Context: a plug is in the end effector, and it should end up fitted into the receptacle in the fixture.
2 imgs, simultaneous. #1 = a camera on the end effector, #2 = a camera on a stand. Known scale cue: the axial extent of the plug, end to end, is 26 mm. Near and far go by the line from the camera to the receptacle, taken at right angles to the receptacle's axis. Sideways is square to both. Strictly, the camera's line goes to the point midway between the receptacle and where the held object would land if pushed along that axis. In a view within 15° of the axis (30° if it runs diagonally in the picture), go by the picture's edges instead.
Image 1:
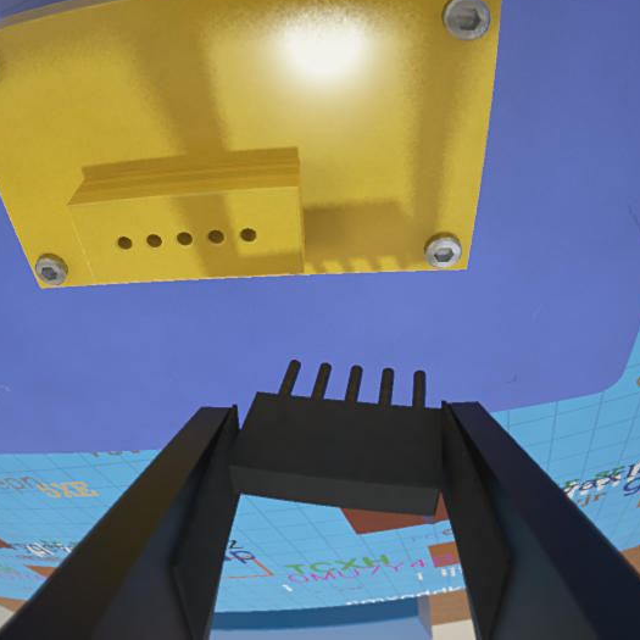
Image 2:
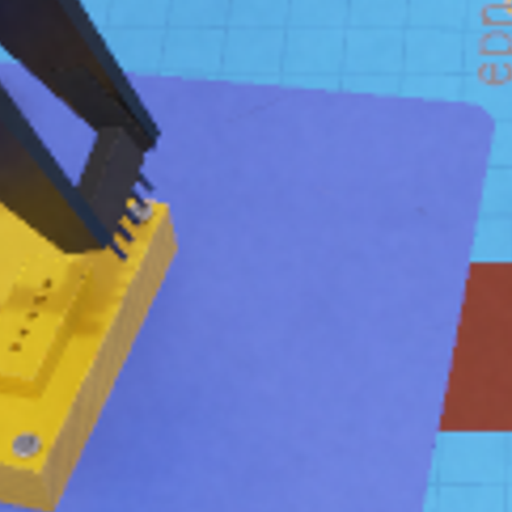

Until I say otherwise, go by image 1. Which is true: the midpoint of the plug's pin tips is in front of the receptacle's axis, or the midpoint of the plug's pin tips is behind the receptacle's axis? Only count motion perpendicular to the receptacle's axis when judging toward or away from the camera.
Behind

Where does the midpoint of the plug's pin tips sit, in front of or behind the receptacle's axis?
Behind

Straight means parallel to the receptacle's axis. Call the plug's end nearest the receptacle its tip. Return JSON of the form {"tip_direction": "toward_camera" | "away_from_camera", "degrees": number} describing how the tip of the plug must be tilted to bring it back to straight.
{"tip_direction": "toward_camera", "degrees": 11.6}

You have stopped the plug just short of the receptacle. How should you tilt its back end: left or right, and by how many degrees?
Right, 12.3°

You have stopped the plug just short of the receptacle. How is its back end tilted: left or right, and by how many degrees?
Left, 12.3°
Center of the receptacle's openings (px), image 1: (184, 240)
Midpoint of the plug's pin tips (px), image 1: (356, 370)
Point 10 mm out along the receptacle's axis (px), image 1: (171, 281)
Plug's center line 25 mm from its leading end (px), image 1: (332, 487)
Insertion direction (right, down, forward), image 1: [-0.01, -0.68, 0.73]
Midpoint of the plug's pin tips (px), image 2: (137, 223)
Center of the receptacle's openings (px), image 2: (31, 314)
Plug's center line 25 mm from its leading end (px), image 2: (94, 173)
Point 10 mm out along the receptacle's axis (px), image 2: (24, 291)
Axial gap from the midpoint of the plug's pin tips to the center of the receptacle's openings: 10.9 mm
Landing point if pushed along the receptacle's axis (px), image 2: (143, 249)
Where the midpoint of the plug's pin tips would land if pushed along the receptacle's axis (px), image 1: (353, 322)
